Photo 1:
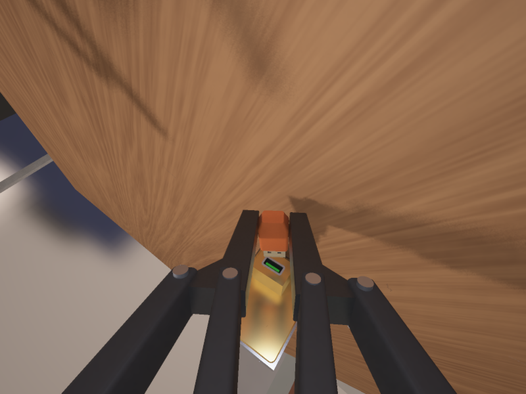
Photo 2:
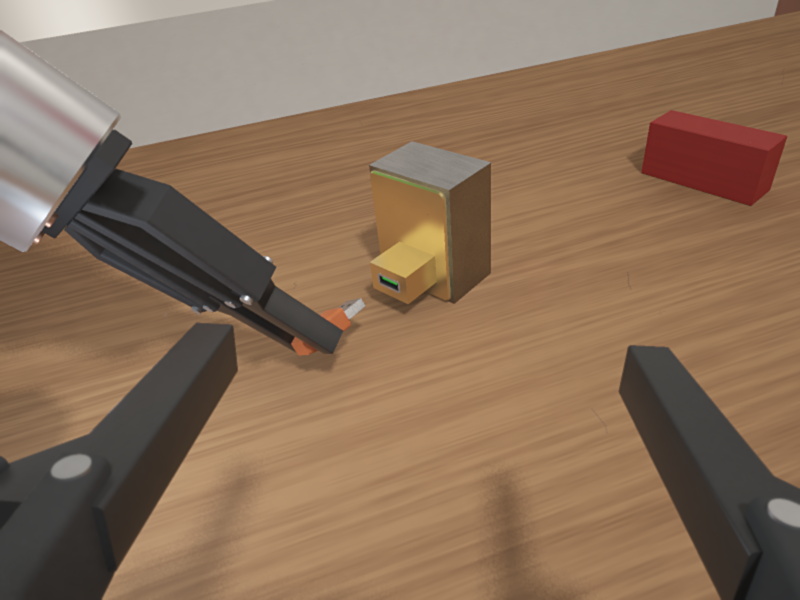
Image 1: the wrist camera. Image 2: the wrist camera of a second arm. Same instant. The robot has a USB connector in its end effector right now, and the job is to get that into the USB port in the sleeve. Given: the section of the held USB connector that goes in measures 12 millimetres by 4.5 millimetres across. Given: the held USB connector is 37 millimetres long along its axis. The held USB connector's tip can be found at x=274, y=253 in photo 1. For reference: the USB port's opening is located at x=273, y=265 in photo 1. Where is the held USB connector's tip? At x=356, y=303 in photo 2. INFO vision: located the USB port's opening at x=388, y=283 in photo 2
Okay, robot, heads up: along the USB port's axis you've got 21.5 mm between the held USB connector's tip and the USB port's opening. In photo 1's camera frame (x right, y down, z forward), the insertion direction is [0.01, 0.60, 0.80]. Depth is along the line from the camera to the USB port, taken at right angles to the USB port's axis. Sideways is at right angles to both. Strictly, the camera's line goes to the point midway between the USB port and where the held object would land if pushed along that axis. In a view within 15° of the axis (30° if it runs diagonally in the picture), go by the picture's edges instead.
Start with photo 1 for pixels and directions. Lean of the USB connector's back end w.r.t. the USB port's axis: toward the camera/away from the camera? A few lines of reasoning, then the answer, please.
Tip at x=274, y=253
30 mm back along its center line: x=273, y=224
If it were straight, that would be at x=276, y=226
The difference has a component of 1.8 px away from the camera
At about 1.88 px/mm, that's 1.8 / 1.88 = 1.0 mm
Its back end leans asin(1.0 / 30) = 2° that way, so its tip points toward the camera
So: away
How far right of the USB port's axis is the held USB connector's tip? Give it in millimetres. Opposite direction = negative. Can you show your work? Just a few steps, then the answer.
Tip at x=274, y=253, USB port at x=273, y=265
Gap along the axis ≈ 21.5 mm
Pushed straight in, it lands at x=273, y=267
Its miss has a component of 0.7 px right
Scale that way ≈ 1.59 px/mm
Offset = 0.7 / 1.59 = 0.4 mm
So: 0.4
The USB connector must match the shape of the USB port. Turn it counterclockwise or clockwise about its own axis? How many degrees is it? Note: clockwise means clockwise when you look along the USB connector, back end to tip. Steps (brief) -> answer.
Across its tip, its midline runs from x=264, y=253 to x=285, y=253
Matched to the USB port, that would run from x=265, y=248 to x=284, y=258
So it's rolled about 30° counterclockwise
So: clockwise, 30°
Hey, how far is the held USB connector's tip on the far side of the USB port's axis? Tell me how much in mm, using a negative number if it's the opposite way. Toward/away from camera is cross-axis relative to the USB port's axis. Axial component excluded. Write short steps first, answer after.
Photo 1: tip at x=274, y=253, USB port at x=273, y=265
Photo 2: tip at x=356, y=303, USB port at x=388, y=283
Let g be the gap along the axis, d the offset away from photo 1's camera, and s the offset to the right in photo 1
s ≈ 0.4 mm
In photo 1 it looks 6.5 mm out along the axis: 0.36 g + 0.93 d = 6.5
In photo 2 it looks 17.9 mm out along the axis: 0.83 g + 0.16 d + 0.53 s = 17.9
Solving: g = 21.6 mm, d = -1.4 mm
So: -1.4
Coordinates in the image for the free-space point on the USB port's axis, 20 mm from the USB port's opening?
x=274, y=252
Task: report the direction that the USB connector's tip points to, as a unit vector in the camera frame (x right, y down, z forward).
[0.06, 0.62, 0.78]
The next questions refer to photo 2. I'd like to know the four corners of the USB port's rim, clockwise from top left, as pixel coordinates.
x=379, y=275, x=397, y=283, x=398, y=291, x=380, y=282
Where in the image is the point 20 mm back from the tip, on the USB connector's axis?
x=326, y=327
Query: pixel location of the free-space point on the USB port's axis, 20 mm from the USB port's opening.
x=360, y=304
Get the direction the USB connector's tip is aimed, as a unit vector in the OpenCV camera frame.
[0.61, -0.53, 0.59]
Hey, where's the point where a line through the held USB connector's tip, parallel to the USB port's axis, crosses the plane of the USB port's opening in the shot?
x=387, y=280
